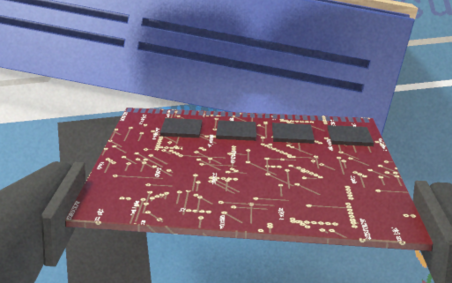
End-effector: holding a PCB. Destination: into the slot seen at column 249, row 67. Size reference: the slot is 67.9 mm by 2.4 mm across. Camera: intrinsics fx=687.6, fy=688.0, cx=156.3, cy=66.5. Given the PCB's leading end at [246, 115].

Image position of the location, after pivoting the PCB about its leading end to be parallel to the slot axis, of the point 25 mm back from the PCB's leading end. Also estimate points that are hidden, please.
[249, 150]
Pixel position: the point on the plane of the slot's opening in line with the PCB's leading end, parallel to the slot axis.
[245, 93]
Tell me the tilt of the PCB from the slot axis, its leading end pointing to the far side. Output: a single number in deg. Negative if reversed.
0
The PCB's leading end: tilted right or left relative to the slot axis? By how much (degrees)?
2° right
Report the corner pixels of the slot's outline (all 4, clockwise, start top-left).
[140, 42], [362, 84], [360, 92], [139, 50]
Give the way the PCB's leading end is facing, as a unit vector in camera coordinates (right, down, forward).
[0.14, -0.27, 0.95]
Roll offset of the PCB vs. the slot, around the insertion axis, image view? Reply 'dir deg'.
ccw 10
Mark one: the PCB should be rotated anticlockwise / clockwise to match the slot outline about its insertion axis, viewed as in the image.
clockwise
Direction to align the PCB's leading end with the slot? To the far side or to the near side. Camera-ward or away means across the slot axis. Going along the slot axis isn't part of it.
near side
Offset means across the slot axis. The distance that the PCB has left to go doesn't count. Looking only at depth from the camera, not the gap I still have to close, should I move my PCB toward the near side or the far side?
Toward the near side.
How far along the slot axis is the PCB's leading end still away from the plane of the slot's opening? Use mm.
19 mm
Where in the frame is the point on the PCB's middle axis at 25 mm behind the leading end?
[245, 149]
